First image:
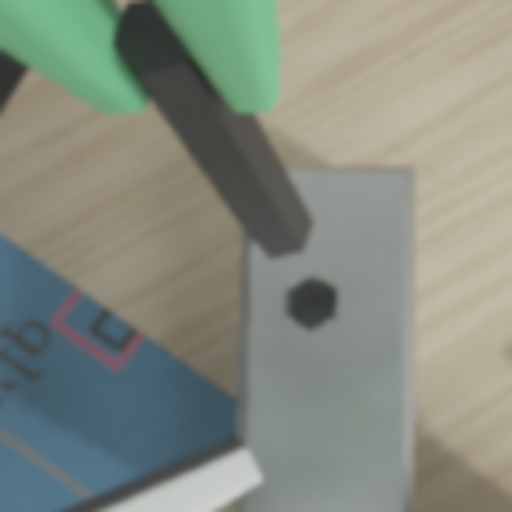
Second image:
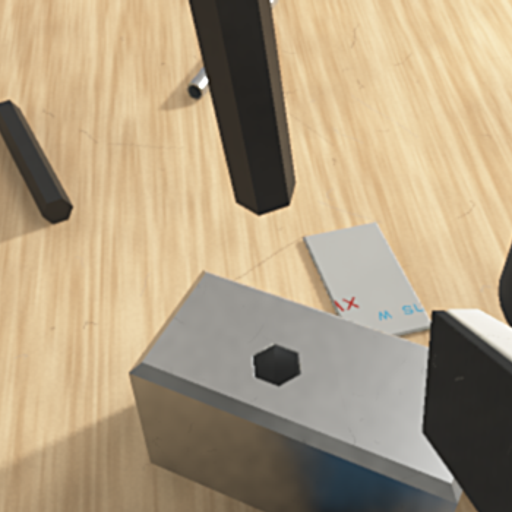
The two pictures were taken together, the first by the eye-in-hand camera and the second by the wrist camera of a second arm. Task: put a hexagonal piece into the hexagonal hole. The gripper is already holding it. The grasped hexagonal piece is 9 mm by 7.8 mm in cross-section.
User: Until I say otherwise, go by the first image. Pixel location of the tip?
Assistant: (281, 229)
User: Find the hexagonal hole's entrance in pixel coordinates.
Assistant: (311, 302)
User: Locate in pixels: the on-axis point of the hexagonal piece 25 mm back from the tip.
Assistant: (232, 152)
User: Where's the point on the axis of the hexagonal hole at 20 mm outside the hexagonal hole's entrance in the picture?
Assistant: (301, 274)
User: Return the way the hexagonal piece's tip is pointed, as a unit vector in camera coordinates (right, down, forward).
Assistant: [0.02, 0.23, 0.97]
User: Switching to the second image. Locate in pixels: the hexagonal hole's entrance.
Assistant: (276, 364)
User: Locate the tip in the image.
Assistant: (265, 192)
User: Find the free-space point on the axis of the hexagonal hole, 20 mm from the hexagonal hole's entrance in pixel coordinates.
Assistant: (276, 288)
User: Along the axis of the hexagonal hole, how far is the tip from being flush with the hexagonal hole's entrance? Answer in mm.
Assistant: 40 mm
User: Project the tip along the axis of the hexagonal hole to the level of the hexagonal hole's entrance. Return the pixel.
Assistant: (267, 365)
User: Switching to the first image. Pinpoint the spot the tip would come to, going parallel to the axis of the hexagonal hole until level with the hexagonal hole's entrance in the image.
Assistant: (305, 294)
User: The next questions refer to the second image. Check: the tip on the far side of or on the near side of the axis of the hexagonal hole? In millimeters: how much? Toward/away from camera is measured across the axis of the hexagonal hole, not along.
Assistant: 0 mm
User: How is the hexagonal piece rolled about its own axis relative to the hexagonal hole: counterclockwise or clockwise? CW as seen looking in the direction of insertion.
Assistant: clockwise
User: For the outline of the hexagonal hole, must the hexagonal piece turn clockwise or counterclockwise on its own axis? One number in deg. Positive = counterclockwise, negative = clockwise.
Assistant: 17
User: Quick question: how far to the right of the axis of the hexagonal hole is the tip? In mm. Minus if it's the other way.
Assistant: -2
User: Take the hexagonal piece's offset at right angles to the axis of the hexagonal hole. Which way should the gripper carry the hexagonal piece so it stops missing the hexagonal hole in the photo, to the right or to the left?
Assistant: It should carry it to the right.
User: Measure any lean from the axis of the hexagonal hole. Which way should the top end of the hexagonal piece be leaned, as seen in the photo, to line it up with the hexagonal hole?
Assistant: Right
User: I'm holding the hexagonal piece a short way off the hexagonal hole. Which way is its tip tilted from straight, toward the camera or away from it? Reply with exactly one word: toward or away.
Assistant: away
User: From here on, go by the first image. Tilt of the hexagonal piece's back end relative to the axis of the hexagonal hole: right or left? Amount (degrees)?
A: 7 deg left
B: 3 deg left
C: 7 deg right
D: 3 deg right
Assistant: A
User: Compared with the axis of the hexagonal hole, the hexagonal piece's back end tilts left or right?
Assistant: left
